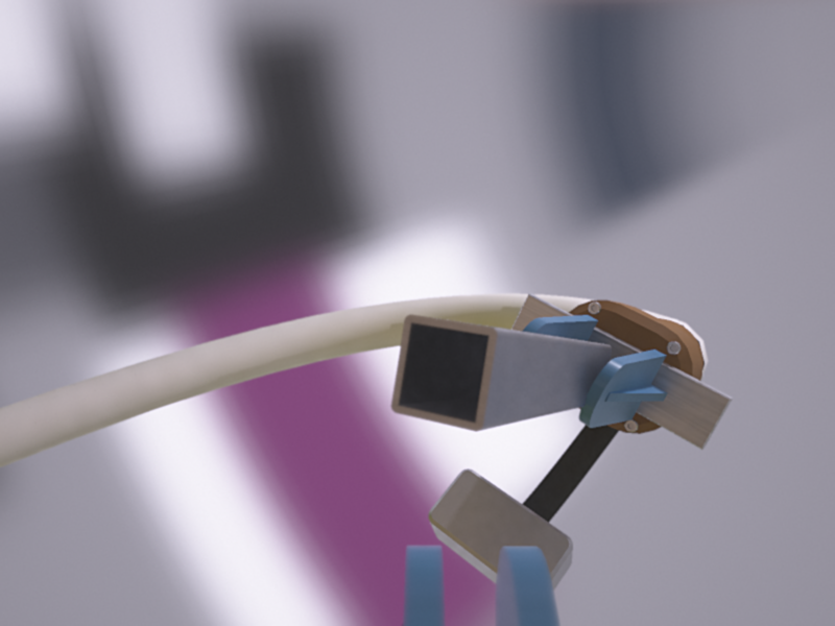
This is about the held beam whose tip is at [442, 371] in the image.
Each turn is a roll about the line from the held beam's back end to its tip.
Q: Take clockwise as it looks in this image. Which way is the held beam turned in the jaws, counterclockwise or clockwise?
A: counterclockwise
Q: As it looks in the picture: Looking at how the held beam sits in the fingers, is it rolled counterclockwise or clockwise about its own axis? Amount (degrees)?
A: 19° counterclockwise
